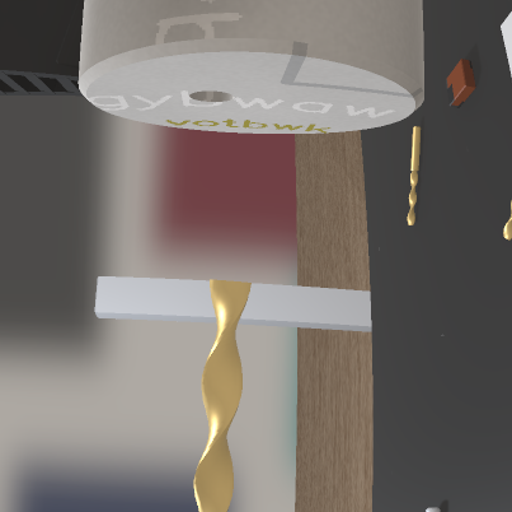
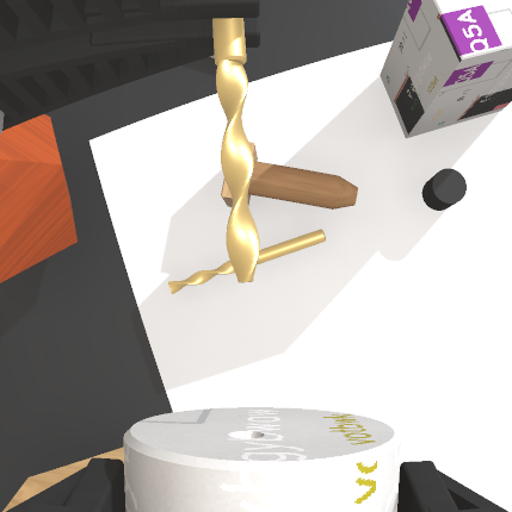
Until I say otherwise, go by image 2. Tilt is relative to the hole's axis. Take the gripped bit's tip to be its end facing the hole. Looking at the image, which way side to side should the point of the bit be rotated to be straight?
Left
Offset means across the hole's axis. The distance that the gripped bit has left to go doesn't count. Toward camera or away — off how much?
3.4 mm away from the camera.
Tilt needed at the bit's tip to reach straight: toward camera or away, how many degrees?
Toward, 3°
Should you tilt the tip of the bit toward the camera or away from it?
toward
